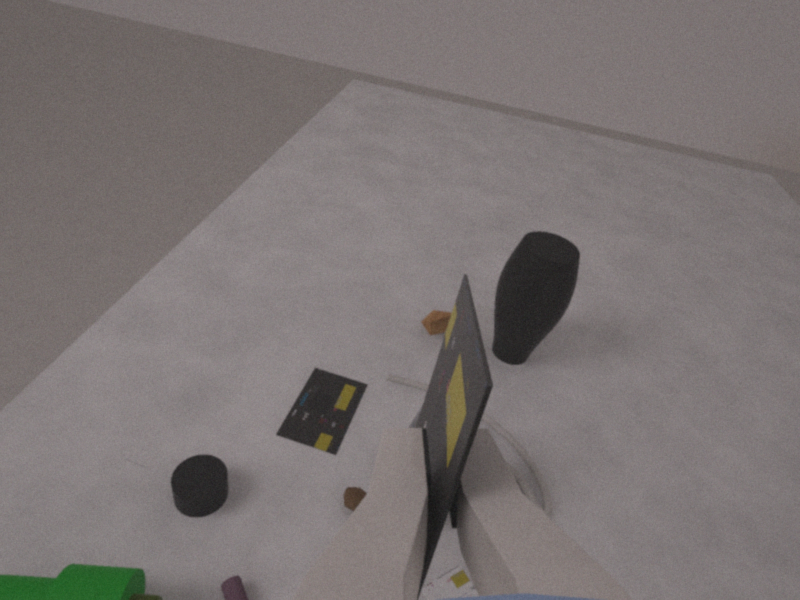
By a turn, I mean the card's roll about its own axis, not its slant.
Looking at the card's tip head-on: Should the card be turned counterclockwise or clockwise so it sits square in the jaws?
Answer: clockwise
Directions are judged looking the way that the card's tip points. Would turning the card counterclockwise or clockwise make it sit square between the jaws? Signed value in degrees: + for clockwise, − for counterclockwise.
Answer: -15
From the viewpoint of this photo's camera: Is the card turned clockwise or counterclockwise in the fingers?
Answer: clockwise
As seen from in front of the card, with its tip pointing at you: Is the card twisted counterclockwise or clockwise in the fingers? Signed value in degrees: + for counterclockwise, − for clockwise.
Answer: 15
